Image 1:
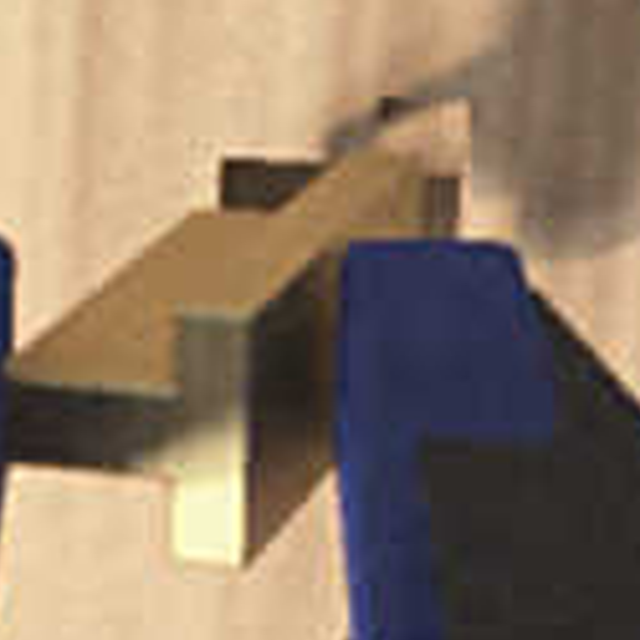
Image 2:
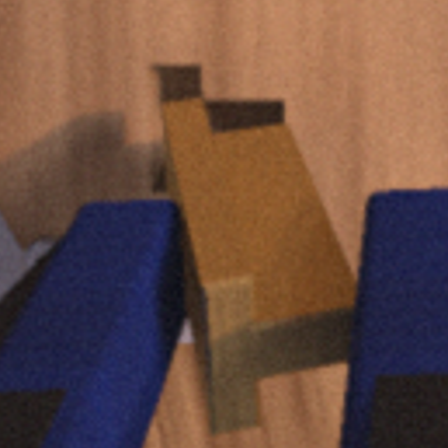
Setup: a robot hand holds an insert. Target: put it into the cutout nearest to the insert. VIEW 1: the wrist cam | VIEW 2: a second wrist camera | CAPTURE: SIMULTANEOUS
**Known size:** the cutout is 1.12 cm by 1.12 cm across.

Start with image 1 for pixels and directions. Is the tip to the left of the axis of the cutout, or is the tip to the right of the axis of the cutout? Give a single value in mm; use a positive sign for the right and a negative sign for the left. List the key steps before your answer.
Tip at x=307, y=255, cutout at x=342, y=218
Gap along the axis ≈ 5.6 mm
Pushed straight in, it lands at x=303, y=225
Its miss has a component of 38.3 px to the left
Scale that way ≈ 22.66 px/mm
Offset = 38.3 / 22.66 = 1.7 mm
So: -1.7
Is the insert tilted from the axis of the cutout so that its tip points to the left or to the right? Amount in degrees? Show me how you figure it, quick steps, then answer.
Tip at x=307, y=255
20 mm back along its center line: x=186, y=368
If it were straight, that would be at x=321, y=377
The difference has a component of 134.5 px to the left
At about 26.18 px/mm, that's 134.5 / 26.18 = 5.1 mm
Its back end leans asin(5.1 / 20) = 15° that way, so its tip points to the right
So: 15° right
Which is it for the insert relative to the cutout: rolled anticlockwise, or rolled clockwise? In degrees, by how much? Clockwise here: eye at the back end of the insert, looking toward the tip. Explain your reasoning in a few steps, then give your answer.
Across its tip, its midline runs from x=196, y=246 to x=419, y=263
Matched to the cutout, that would run from x=197, y=242 to x=419, y=268
So it's rolled about 2° anticlockwise
So: 2° anticlockwise
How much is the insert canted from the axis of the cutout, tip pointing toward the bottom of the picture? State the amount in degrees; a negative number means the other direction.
0
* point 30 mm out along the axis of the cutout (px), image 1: x=371, y=399
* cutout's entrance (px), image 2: x=217, y=129
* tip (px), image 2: x=227, y=152
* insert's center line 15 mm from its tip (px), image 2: x=254, y=239
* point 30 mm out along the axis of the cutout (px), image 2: x=147, y=322
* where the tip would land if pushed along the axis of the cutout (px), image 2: x=237, y=124
